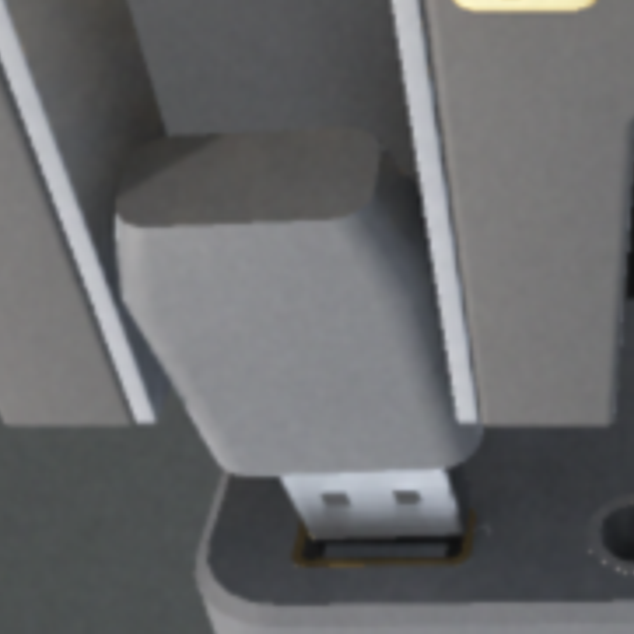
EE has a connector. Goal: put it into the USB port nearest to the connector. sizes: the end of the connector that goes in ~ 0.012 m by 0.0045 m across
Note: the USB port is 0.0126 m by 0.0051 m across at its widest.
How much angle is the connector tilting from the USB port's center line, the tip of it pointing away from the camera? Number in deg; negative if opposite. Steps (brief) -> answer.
If it were straight, the connector would be seen about 46° from end-on
It's seen about 35° from end-on
Its back end leans 46 - 35 = 11° nearer to the camera, so its tip points further from the camera
Answer: 11

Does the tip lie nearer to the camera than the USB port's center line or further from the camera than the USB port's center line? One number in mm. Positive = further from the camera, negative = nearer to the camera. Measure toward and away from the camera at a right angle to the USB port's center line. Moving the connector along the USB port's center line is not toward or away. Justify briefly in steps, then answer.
Tip at (392, 513), USB port at (385, 535)
Gap along the axis ≈ 4.0 mm
Pushed straight in, it lands at (400, 549)
Its miss has a component of 16.3 px nearer to the camera
Scale that way ≈ 8.91 px/mm
Offset = 16.3 / 8.91 = 1.8 mm
Answer: -1.8

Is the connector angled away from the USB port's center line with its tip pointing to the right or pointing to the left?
Right

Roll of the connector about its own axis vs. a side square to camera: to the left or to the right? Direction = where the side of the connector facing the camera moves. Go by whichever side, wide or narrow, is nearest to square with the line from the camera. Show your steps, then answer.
Across its tip, its midline runs from (316, 516) to (470, 511)
Square to the camera, that would run from (318, 544) to (465, 483)
So it's rolled about 25° to the left
Answer: Left

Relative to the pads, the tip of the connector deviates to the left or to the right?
Right

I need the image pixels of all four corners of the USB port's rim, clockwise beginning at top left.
(311, 513), (467, 512), (461, 558), (300, 560)

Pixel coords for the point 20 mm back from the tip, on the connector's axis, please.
(323, 350)

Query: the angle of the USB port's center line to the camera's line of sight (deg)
45
